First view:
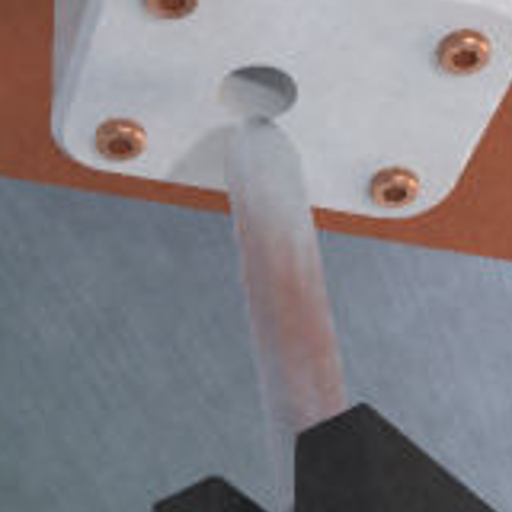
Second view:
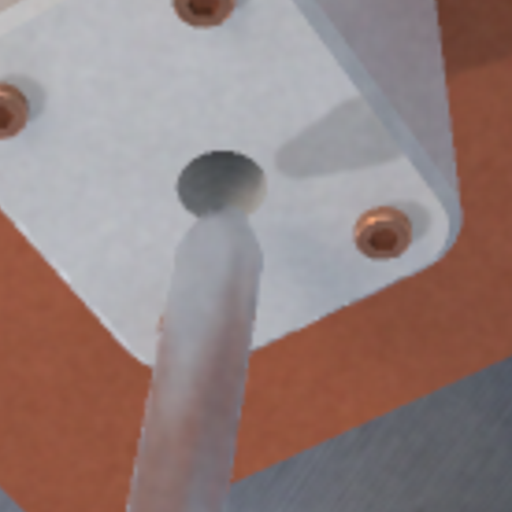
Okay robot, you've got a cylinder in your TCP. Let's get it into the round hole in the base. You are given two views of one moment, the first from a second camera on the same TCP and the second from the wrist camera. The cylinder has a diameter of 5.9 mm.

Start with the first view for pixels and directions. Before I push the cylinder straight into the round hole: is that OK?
Not yet. Swing the cylinder's rear end 5° to the left and 4° away from the viewer, pivoting on its tip. Then push it straight in.
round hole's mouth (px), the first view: (257, 93)
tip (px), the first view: (257, 133)
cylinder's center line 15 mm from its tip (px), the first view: (282, 275)
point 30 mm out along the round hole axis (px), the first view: (271, 405)
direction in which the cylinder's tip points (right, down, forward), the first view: [-0.15, -0.78, 0.61]
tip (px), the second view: (225, 225)
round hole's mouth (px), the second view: (222, 187)
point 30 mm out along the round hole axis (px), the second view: (227, 489)
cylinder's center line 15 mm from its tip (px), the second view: (200, 369)
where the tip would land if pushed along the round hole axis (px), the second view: (224, 187)
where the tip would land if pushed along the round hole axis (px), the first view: (255, 93)
